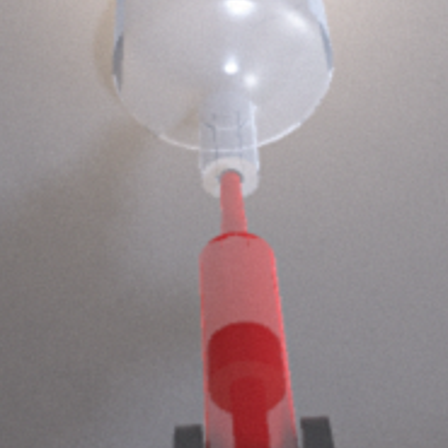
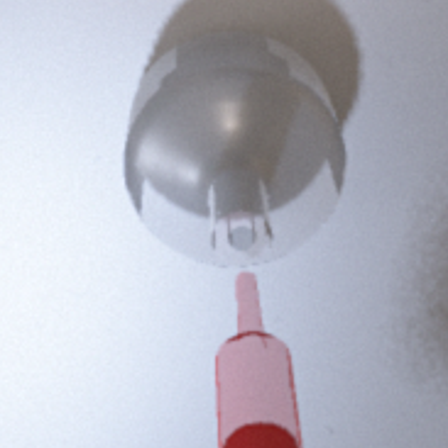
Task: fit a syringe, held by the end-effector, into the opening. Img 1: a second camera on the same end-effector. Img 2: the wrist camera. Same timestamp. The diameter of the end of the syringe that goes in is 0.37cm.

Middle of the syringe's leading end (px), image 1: [229, 179]
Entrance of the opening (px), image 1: [230, 178]
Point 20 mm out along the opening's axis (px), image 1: [238, 284]
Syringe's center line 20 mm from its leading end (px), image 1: [237, 275]
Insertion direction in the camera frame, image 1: [-0.01, -0.57, 0.82]
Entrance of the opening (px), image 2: [242, 238]
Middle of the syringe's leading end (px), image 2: [246, 279]
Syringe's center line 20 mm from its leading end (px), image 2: [254, 375]
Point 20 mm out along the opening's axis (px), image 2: [249, 310]
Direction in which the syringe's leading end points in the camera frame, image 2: [0.00, -0.44, 0.90]
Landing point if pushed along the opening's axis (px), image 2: [244, 264]
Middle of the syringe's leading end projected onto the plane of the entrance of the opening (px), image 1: [228, 158]

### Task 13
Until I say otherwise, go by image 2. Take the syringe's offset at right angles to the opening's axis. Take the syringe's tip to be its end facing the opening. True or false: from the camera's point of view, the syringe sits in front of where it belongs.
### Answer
False

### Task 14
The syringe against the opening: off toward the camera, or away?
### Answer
away

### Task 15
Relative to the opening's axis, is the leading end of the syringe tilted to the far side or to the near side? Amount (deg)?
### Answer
8° to the near side

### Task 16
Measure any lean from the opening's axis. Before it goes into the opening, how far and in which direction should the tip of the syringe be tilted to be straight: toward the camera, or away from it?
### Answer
8° away from the camera

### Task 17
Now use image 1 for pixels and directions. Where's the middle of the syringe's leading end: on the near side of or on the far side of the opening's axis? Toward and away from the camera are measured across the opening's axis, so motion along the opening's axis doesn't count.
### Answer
Near side

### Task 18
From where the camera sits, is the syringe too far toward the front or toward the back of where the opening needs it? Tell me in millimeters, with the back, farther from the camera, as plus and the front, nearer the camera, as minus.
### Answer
-4.3 mm

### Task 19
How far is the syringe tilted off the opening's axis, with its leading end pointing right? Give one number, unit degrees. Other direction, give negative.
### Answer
0
